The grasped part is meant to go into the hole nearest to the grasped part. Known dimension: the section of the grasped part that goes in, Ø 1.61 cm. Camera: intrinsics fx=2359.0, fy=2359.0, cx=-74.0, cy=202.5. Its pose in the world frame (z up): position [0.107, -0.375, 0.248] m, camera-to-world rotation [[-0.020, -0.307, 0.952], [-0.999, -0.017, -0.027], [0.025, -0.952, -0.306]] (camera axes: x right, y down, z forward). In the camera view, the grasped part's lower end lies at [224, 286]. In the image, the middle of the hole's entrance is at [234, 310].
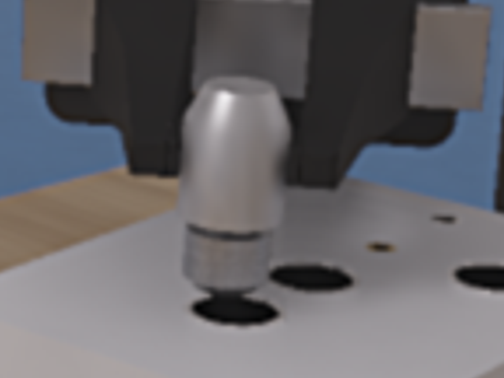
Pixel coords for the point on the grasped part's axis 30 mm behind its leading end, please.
[236, 131]
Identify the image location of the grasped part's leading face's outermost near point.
[223, 296]
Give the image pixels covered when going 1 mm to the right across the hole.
5.4
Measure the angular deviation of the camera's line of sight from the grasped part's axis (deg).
70°
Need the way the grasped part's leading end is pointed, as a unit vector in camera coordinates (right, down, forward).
[-0.03, 0.95, 0.31]
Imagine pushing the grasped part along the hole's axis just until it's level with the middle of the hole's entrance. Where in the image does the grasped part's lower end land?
[222, 309]
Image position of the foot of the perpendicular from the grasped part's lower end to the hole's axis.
[236, 287]
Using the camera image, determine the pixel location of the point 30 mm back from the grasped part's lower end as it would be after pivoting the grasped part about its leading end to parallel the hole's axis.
[234, 131]
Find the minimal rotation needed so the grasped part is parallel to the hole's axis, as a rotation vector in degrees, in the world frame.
[-1, 0, 0]
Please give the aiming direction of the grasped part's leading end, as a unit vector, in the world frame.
[0.01, 0.01, -1.00]
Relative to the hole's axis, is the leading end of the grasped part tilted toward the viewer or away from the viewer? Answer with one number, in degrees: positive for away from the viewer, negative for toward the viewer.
0
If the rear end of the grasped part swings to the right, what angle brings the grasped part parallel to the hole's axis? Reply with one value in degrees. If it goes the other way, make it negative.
-1
